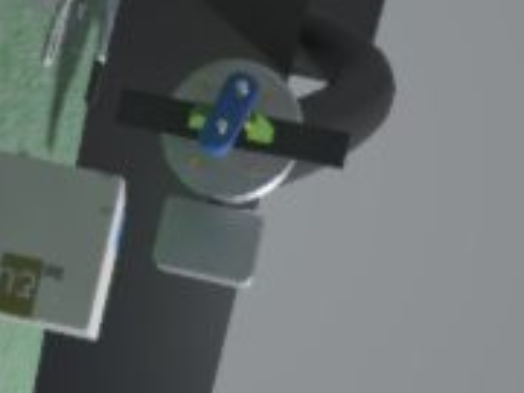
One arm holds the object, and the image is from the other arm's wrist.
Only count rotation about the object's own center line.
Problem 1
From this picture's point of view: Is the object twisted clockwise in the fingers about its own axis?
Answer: yes
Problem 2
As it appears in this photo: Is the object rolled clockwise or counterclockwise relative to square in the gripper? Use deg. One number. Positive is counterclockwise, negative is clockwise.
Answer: -15
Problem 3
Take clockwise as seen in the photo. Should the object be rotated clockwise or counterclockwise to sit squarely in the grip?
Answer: counterclockwise
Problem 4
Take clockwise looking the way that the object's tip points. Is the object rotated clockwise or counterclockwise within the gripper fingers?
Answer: counterclockwise
